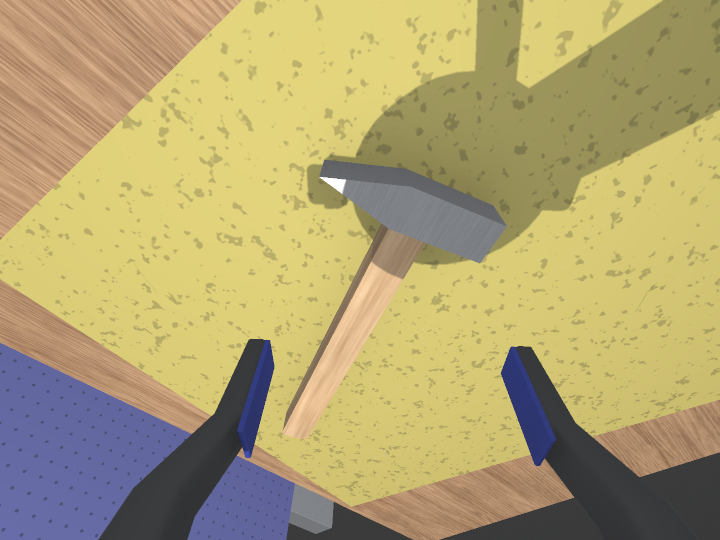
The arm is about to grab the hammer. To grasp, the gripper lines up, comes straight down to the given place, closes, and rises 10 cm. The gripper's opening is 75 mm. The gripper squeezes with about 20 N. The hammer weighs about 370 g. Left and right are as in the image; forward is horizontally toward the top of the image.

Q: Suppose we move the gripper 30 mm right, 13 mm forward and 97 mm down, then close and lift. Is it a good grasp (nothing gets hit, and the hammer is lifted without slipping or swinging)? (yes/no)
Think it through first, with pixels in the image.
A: Open fingertips: (366, 195) and (510, 199)
Their height above the table: 6 mm
Way in: a finger hits the hammer at (365, 211).
Answer: no
